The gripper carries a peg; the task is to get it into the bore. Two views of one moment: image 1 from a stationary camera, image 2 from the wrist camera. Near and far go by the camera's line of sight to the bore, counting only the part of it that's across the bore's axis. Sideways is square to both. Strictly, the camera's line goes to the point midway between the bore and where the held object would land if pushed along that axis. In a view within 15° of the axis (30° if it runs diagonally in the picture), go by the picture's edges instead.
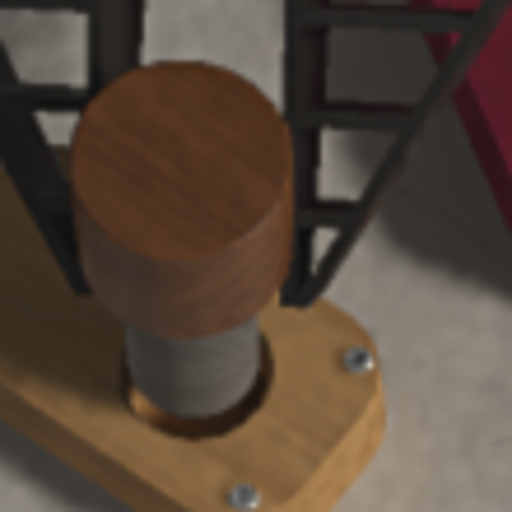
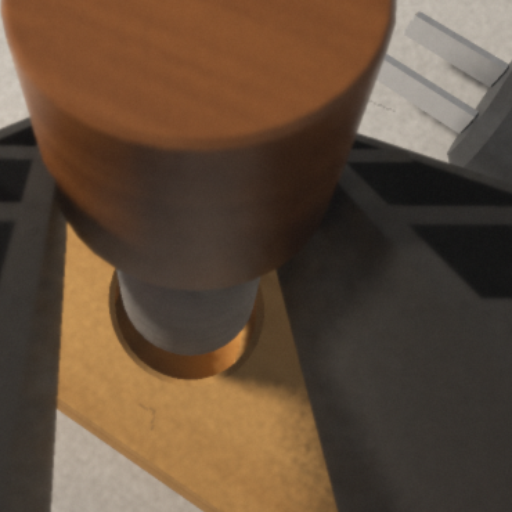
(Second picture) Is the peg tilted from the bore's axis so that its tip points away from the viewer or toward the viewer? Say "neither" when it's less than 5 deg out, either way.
neither
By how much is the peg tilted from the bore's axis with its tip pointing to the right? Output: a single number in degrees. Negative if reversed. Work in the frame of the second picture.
7
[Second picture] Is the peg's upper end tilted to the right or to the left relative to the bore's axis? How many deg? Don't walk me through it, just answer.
7 deg left
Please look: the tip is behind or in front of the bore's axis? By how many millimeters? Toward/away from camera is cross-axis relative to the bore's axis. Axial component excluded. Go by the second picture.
0.4 mm behind
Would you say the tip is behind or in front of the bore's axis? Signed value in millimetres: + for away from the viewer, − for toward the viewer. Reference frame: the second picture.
0.4
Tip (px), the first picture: (193, 357)
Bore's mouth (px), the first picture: (196, 371)
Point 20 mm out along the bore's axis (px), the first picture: (179, 303)
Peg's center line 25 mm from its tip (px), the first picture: (188, 283)
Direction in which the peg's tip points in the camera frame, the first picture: [-0.04, 0.39, 0.92]
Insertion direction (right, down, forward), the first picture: [0.05, 0.46, 0.88]
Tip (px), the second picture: (187, 284)
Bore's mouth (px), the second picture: (186, 300)
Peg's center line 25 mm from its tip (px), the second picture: (188, 205)
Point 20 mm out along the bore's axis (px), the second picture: (203, 257)
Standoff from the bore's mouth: 5.7 mm
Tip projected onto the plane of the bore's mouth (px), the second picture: (183, 295)
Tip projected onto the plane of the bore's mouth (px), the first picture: (198, 375)
